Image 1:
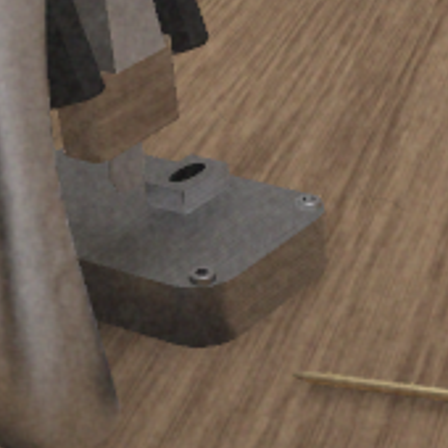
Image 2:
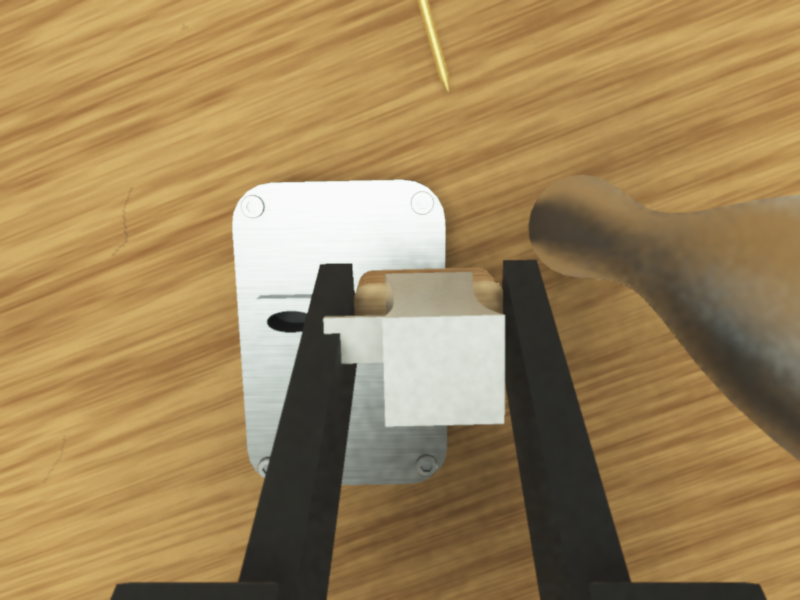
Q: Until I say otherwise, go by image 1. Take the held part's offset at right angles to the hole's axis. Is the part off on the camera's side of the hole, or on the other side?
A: the camera's side
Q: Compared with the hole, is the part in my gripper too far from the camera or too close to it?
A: It's too close to the camera.
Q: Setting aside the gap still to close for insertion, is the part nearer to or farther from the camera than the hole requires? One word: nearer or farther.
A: nearer
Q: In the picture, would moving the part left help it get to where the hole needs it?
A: No
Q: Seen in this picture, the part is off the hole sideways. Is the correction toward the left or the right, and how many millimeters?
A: Toward the right, 13 mm
